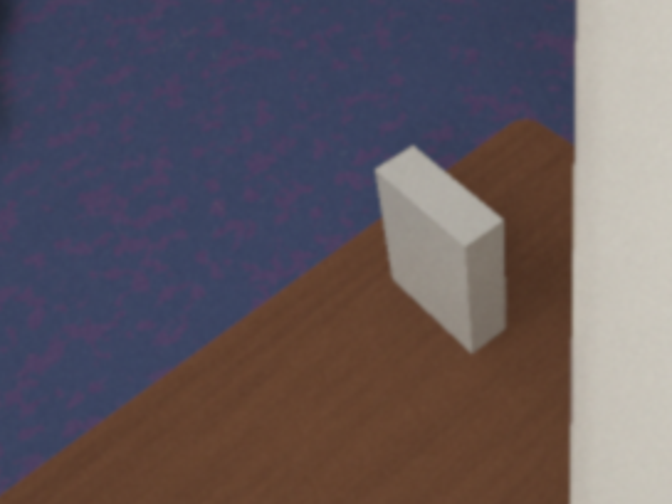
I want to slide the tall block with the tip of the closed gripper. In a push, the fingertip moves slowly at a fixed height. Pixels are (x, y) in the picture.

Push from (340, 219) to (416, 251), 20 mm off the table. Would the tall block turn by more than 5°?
No.
